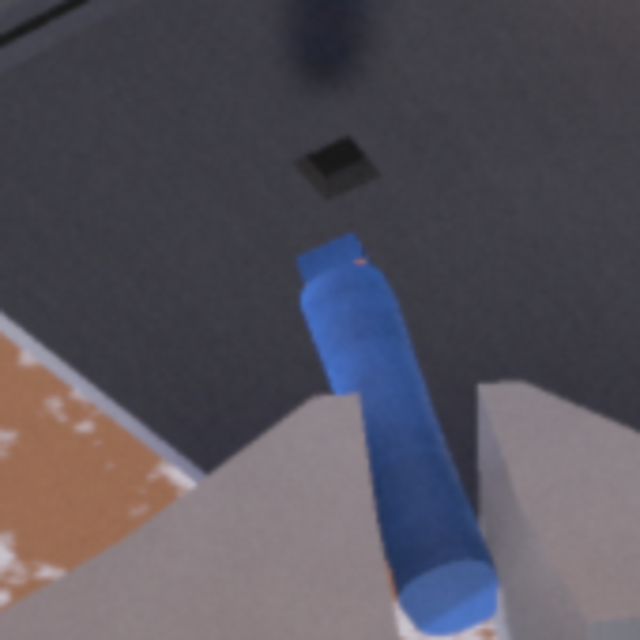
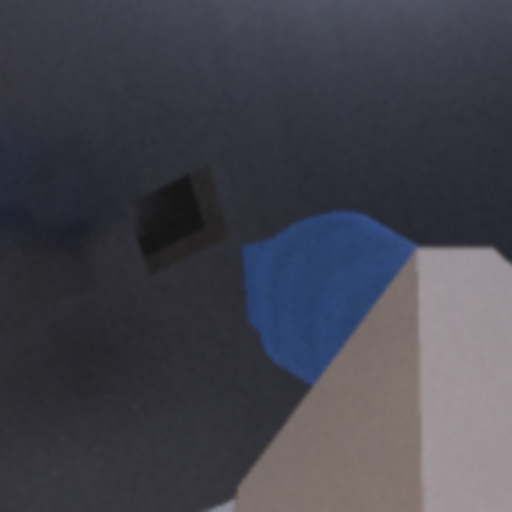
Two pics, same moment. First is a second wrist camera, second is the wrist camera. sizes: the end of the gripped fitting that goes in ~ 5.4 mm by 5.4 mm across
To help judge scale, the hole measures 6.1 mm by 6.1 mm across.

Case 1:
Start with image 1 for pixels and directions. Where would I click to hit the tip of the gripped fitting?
(335, 262)
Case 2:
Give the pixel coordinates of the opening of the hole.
(337, 168)
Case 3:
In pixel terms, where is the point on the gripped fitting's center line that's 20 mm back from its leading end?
(398, 441)
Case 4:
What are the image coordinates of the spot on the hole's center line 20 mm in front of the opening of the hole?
(352, 337)
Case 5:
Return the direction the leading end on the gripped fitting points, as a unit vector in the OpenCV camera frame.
[-0.30, -0.75, 0.59]
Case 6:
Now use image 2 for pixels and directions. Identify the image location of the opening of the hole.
(178, 220)
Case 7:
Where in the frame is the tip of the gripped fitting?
(289, 273)
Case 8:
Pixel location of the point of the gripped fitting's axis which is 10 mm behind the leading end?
(360, 315)
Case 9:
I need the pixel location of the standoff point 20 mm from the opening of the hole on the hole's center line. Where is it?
(358, 286)
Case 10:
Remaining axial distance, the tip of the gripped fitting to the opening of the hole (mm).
12.4 mm
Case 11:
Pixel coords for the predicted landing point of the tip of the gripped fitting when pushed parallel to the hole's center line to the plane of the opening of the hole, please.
(187, 234)
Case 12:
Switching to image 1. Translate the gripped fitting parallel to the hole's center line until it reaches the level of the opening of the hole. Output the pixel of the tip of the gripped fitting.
(327, 161)
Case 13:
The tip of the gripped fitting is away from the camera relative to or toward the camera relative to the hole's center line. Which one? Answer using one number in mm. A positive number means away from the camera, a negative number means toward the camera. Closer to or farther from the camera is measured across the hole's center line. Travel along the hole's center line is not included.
-1.0
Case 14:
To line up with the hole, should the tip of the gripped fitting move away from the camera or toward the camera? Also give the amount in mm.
Away, 1.0 mm
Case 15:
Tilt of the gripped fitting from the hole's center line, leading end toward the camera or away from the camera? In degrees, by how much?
Away, 1°
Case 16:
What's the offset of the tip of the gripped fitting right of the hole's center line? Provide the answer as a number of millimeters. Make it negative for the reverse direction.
-0.9
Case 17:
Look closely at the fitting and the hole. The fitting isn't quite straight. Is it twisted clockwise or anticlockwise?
clockwise
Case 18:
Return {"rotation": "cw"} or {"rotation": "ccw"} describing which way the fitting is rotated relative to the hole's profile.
{"rotation": "cw"}
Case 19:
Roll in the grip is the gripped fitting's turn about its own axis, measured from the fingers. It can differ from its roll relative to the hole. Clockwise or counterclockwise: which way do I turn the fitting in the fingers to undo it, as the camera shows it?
clockwise
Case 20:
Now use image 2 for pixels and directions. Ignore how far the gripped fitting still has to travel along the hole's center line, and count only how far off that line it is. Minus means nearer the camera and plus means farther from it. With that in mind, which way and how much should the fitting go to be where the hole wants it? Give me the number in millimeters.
-1.2 mm
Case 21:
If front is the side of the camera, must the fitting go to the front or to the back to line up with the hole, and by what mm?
To the front, 1.2 mm.
